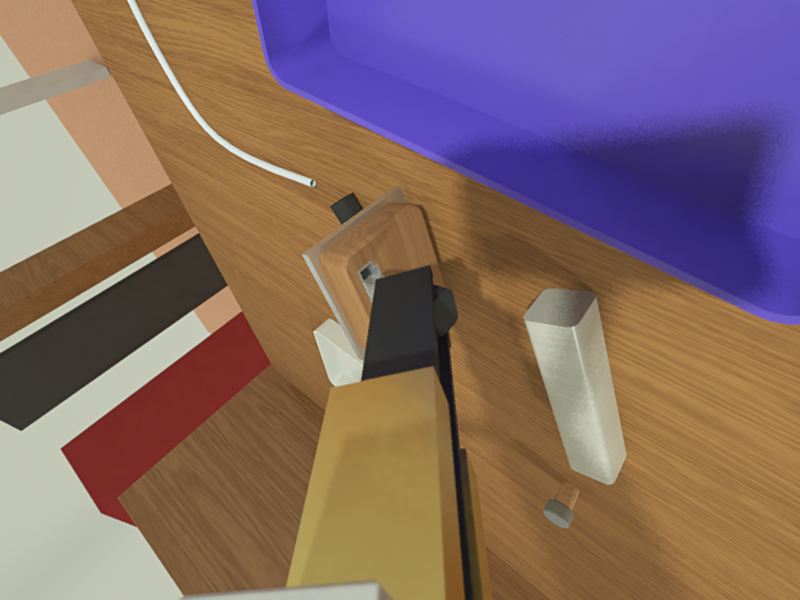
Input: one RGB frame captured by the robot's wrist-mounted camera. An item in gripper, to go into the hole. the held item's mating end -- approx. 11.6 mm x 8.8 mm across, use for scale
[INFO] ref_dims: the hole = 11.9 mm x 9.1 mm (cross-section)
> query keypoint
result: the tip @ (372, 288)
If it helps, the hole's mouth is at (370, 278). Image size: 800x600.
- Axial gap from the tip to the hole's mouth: 9 mm

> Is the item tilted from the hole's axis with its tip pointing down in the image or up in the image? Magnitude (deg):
3 deg up
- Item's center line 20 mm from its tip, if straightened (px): (406, 297)
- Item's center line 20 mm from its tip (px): (406, 299)
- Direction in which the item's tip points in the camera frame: [-0.70, -0.25, 0.66]

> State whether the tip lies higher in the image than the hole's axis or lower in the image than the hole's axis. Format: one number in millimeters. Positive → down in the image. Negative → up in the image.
4

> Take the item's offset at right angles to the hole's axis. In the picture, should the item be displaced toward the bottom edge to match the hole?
No
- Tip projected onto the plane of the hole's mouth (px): (358, 284)
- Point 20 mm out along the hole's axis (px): (402, 286)

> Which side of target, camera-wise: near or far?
Near.

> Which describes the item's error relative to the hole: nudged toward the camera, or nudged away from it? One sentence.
It's nudged toward the camera.
